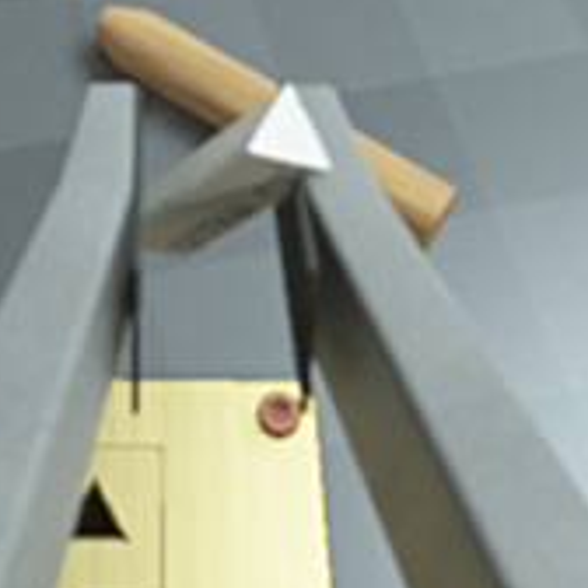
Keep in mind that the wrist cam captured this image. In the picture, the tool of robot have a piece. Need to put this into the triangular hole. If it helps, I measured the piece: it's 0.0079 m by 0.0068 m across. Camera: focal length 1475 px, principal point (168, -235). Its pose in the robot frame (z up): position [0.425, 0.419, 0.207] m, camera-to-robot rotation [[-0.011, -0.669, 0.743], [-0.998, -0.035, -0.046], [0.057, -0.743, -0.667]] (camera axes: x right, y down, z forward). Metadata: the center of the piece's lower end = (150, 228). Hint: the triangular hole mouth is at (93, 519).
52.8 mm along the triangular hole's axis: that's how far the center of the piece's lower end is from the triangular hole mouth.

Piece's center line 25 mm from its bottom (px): (278, 141)
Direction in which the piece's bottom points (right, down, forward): [-0.45, 0.52, 0.72]
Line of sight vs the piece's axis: 31 deg
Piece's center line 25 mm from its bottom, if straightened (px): (164, 73)
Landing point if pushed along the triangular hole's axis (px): (128, 459)
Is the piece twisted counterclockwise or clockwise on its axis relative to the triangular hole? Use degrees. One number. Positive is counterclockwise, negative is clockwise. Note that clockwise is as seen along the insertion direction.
0
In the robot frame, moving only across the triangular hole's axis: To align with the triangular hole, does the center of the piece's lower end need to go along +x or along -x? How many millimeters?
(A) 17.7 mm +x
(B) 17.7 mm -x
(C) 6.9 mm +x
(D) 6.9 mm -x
D
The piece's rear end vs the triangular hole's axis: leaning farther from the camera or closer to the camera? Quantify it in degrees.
Closer, 11 deg
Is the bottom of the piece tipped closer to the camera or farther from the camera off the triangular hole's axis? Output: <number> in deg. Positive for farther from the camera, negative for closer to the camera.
11
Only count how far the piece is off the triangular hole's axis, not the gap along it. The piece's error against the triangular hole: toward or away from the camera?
Away
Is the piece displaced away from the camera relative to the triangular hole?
Yes
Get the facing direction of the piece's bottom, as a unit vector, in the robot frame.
[0.19, 0.40, -0.90]
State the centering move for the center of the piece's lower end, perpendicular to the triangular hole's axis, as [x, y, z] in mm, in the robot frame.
[-6.9, 4.1, 0.0]
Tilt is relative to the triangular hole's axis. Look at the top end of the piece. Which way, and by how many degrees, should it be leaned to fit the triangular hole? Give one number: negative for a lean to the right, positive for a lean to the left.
+24°
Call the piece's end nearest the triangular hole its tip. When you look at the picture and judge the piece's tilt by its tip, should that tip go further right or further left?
The tip should go further right.
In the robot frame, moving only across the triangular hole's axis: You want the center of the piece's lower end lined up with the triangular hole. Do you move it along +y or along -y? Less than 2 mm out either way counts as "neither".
+y
